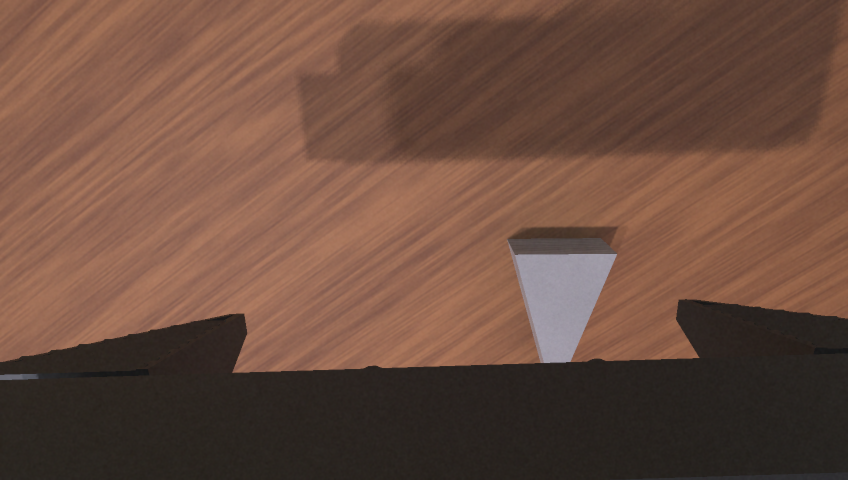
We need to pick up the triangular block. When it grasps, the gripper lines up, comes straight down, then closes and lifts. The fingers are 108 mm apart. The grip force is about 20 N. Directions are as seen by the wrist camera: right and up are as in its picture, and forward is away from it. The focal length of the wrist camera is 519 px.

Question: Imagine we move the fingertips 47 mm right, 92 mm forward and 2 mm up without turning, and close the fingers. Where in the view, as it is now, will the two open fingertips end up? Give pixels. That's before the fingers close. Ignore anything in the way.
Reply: (429, 283) and (682, 274)

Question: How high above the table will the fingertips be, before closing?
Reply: 7 mm

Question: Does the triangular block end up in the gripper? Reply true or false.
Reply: true

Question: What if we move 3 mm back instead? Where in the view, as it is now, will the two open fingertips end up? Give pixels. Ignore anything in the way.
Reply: (241, 325) and (683, 311)

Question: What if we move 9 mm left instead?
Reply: (211, 323) and (643, 309)

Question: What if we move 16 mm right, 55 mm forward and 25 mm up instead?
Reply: (343, 229) and (646, 219)

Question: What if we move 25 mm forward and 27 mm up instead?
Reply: (274, 220) and (636, 208)

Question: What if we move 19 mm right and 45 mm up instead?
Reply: (319, 143) and (751, 129)

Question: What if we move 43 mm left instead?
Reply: (72, 323) and (503, 309)

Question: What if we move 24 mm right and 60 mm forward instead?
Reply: (367, 297) and (663, 287)

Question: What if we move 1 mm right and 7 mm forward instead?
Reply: (257, 319) and (667, 306)
